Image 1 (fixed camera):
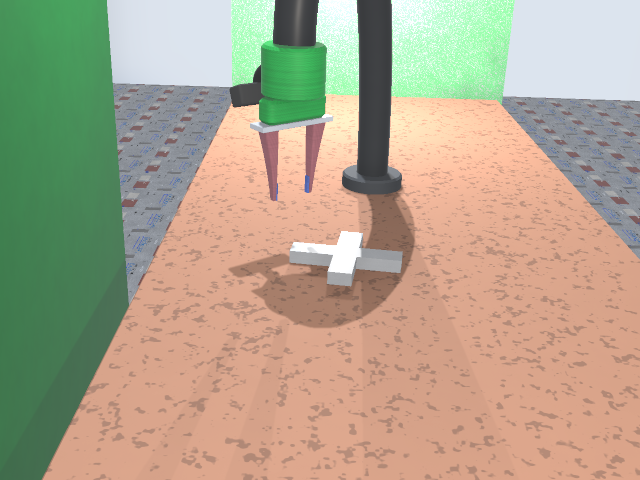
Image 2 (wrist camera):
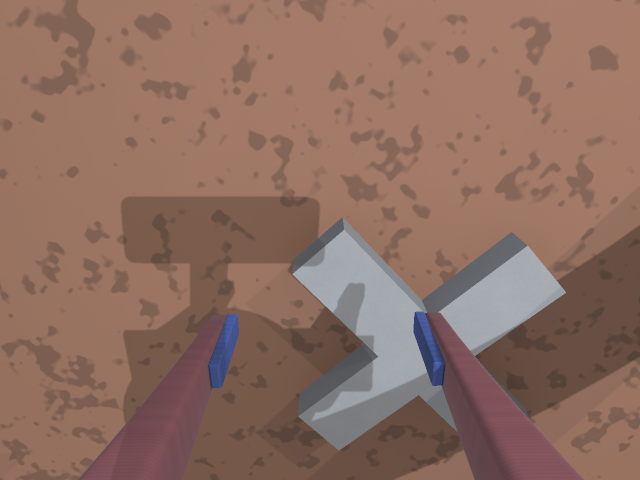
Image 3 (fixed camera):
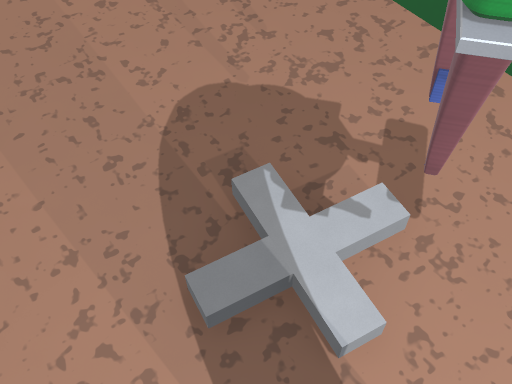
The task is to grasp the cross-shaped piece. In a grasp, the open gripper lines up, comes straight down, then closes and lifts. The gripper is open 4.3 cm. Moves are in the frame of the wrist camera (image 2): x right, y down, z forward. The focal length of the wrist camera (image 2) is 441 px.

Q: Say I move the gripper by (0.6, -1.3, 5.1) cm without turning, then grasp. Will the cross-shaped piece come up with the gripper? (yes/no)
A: no

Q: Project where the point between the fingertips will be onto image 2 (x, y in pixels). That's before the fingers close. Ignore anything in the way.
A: (340, 260)

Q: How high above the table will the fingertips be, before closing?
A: 2.3 cm
